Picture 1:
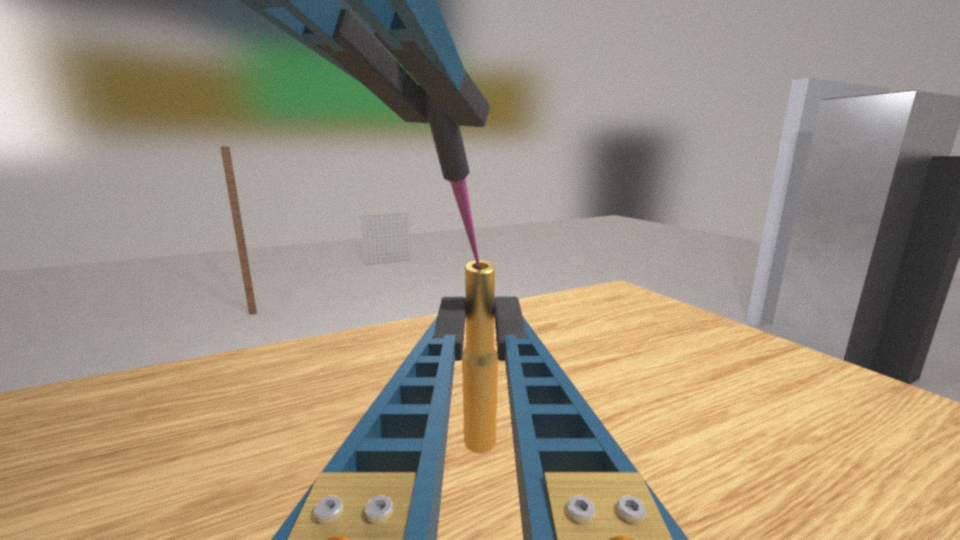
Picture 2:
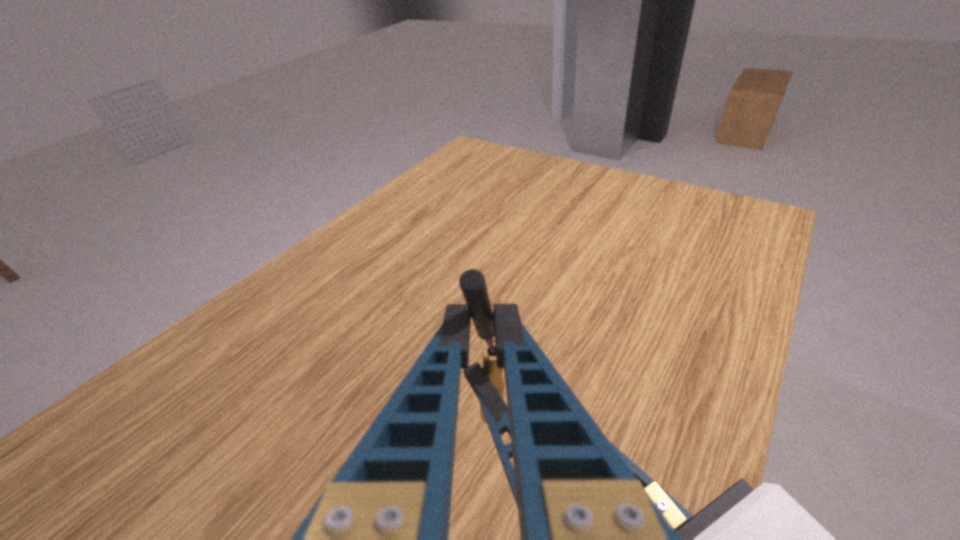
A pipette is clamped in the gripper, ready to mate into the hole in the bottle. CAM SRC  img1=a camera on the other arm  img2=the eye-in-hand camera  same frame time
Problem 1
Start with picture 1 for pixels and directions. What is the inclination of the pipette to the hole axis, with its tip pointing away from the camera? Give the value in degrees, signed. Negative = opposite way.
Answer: 9

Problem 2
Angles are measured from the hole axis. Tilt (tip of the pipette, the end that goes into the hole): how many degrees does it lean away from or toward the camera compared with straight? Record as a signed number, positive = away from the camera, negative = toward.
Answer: 9°

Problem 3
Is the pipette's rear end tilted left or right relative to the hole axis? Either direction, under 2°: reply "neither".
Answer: Left
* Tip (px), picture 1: (478, 266)
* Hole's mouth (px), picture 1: (480, 266)
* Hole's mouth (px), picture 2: (493, 351)
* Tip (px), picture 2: (492, 352)
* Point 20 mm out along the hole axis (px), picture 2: (493, 331)
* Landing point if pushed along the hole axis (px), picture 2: (492, 352)
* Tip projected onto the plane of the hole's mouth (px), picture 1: (478, 266)
